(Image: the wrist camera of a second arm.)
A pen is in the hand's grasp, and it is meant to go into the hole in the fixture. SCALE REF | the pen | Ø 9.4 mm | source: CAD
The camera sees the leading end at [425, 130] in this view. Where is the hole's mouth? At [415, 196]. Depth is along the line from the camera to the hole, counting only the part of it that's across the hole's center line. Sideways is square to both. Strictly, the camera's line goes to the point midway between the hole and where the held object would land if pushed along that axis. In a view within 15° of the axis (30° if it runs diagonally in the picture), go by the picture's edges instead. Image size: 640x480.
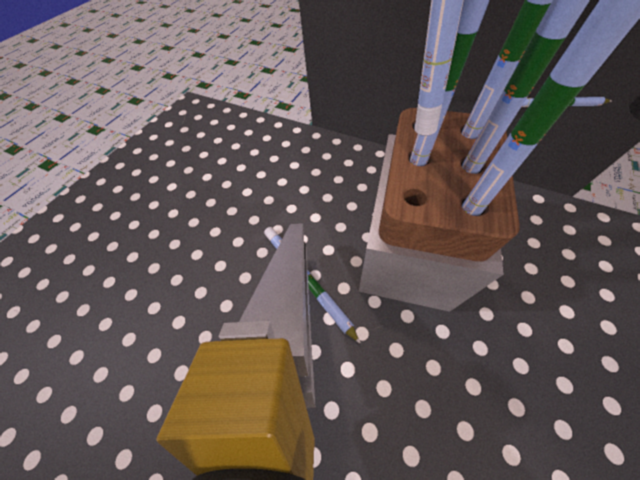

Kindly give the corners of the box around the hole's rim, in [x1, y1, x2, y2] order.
[404, 187, 427, 205]
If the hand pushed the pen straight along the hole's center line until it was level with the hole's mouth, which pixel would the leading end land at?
[411, 173]
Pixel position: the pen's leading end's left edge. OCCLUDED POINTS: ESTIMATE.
[417, 130]
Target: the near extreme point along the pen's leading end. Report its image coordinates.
[423, 135]
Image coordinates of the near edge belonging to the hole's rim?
[412, 204]
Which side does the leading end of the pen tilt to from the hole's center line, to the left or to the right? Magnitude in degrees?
right, 8°
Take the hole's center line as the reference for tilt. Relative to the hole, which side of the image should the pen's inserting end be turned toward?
Left
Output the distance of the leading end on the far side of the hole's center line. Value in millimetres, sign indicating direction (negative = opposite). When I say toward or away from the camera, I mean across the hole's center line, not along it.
15
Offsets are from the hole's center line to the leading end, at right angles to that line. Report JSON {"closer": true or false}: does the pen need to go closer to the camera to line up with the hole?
{"closer": true}
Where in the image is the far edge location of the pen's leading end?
[427, 126]
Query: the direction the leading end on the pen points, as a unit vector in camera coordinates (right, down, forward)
[0.16, 0.57, 0.81]
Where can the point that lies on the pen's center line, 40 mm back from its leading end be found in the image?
[444, 16]
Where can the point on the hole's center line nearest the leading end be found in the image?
[431, 155]
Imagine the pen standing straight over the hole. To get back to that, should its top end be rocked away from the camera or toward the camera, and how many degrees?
Toward the camera, 3 degrees.
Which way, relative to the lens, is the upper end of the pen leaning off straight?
Away from the lens
